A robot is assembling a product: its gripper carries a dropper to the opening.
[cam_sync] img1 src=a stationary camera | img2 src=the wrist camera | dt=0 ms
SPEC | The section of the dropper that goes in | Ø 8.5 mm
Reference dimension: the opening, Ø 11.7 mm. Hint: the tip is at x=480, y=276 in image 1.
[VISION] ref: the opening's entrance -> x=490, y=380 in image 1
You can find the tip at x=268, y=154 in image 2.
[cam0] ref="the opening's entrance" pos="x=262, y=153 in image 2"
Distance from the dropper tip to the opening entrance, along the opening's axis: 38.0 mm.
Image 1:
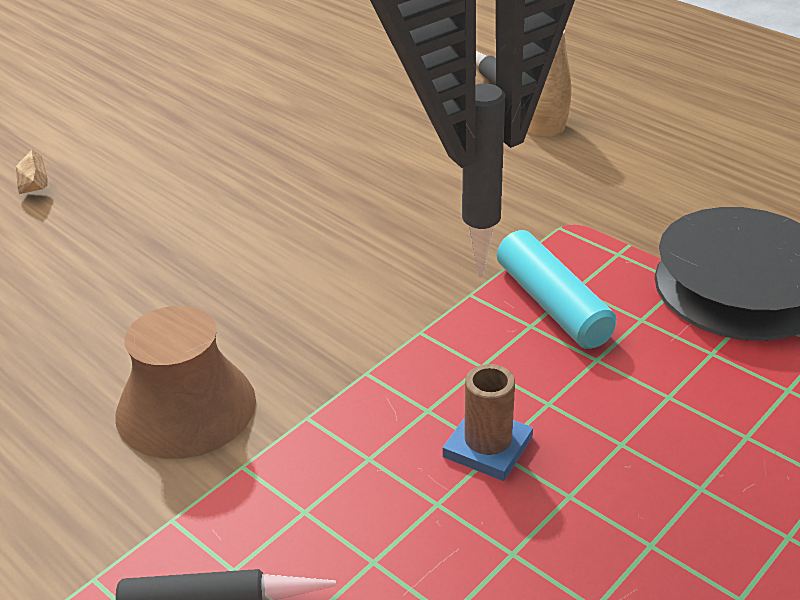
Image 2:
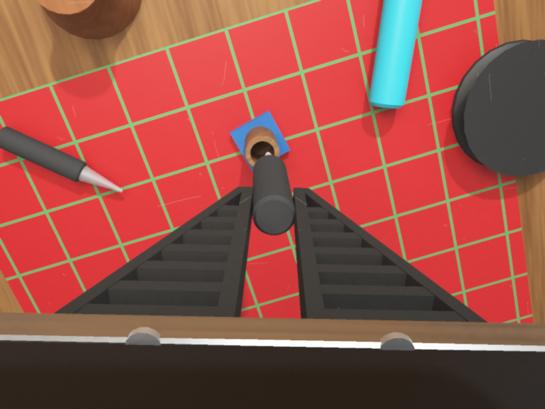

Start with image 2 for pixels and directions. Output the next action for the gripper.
Shift the dropper 8.3 mm toward the bottom of the picture. Then slide it straight in.
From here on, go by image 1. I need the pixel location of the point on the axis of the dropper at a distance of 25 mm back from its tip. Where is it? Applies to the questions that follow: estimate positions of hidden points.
x=481, y=212
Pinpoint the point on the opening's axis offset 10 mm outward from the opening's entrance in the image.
x=491, y=357
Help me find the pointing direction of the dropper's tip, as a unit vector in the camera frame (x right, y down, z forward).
[0.03, 0.75, 0.66]
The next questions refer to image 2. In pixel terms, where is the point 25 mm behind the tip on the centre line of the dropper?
x=269, y=172
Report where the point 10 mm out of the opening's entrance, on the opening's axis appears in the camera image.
x=263, y=158
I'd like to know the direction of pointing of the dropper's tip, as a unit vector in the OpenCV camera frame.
[-0.03, -0.35, 0.93]
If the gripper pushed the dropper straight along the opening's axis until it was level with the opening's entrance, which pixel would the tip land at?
x=264, y=136
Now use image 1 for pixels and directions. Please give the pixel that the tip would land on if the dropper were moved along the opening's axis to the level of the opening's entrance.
x=478, y=365
